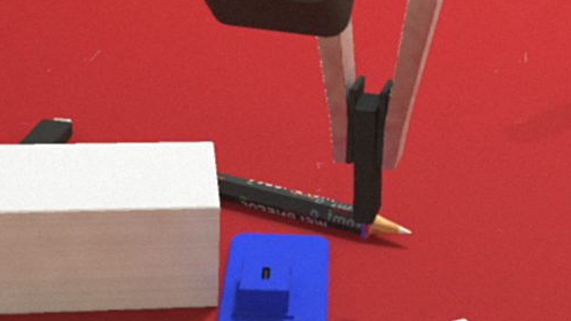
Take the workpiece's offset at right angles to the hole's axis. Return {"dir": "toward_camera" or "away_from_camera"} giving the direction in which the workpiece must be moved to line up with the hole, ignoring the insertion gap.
{"dir": "toward_camera"}
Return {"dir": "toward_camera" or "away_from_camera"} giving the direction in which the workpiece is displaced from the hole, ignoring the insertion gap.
{"dir": "away_from_camera"}
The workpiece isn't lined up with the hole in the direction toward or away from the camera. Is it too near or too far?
Too far
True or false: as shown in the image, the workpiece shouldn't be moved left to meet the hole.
False
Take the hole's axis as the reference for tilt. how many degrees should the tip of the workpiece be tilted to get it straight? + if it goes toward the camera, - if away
+4°
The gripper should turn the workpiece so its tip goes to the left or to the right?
So the tip goes to the left.
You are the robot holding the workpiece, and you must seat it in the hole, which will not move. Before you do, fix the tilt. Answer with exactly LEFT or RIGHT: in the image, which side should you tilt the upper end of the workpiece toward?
RIGHT
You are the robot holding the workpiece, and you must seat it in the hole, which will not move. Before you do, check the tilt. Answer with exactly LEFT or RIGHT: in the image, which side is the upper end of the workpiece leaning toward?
LEFT
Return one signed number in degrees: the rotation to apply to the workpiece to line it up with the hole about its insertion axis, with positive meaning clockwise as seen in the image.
-14
